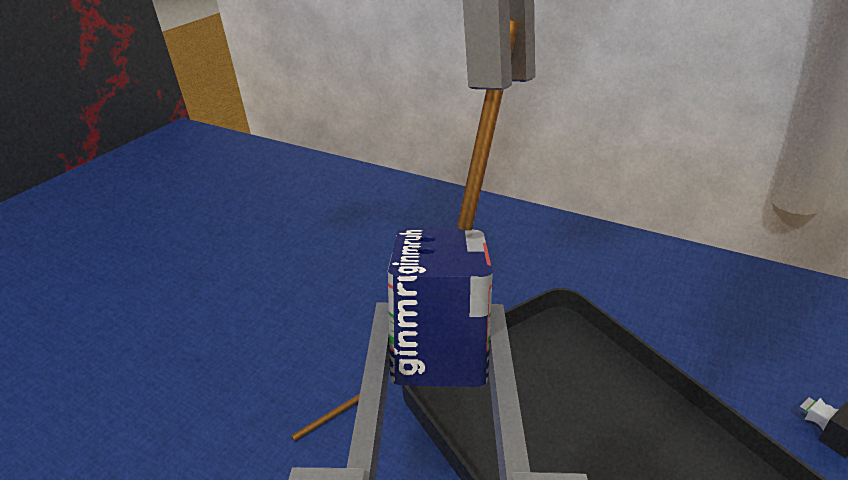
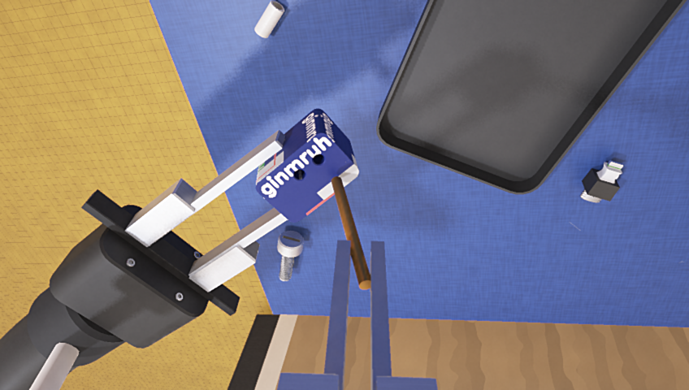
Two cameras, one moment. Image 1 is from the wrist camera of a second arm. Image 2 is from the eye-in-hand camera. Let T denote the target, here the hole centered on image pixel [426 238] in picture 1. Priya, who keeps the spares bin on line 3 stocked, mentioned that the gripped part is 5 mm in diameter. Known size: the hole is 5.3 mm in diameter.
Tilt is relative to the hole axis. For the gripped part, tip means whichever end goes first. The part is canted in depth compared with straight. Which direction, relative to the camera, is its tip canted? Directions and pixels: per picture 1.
Away from the camera
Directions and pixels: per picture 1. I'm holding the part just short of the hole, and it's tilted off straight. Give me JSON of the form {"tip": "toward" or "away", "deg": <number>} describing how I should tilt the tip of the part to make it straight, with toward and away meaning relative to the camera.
{"tip": "toward", "deg": 2.2}
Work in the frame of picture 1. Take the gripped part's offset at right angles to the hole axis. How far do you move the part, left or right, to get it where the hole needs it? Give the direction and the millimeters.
11.9 mm left
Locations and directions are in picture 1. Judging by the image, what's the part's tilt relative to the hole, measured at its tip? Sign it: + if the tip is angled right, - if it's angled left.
-10.4°
